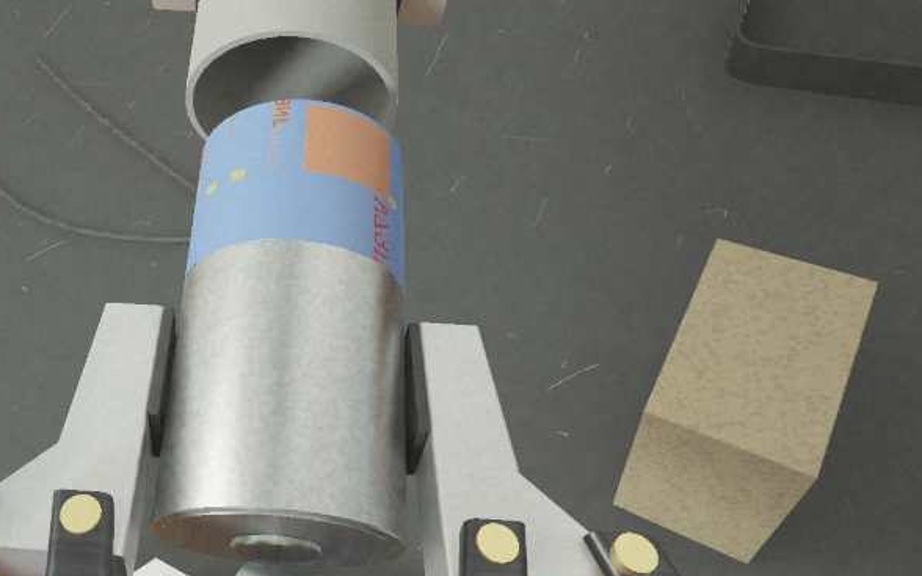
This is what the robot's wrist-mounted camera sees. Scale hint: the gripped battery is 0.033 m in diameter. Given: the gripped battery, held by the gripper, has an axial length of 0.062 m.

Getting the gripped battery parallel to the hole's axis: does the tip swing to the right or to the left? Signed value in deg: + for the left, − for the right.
1
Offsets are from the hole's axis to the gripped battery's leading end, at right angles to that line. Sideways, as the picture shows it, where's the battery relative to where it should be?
Too far right
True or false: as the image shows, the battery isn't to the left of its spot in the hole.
True
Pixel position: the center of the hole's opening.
(290, 109)
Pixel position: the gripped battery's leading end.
(301, 165)
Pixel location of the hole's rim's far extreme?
(287, 168)
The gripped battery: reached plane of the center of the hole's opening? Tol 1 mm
no
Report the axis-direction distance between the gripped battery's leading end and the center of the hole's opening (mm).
12 mm
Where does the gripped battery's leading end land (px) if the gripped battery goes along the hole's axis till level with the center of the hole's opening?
(304, 110)
